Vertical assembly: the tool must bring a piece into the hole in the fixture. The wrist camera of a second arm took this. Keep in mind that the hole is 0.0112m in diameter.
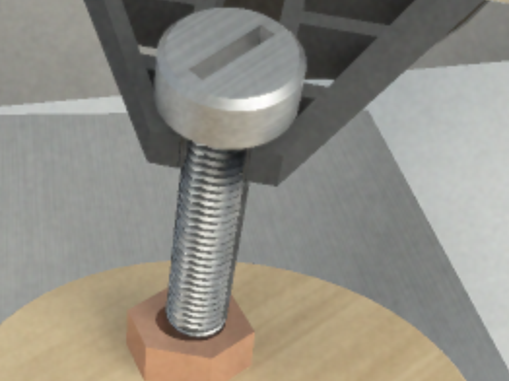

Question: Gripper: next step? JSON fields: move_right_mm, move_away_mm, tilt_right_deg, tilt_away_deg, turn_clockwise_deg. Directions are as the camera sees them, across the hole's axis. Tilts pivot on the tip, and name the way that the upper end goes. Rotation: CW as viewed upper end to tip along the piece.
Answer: {"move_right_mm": -0.8, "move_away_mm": 0.1, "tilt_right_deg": -2, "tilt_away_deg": 18, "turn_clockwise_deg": 0}
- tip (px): (196, 313)
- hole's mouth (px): (190, 320)
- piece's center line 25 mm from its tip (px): (210, 209)
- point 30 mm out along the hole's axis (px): (202, 154)
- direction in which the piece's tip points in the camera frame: [-0.03, 0.60, 0.80]
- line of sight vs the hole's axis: 55°
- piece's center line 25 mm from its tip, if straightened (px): (206, 176)
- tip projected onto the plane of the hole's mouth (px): (195, 321)
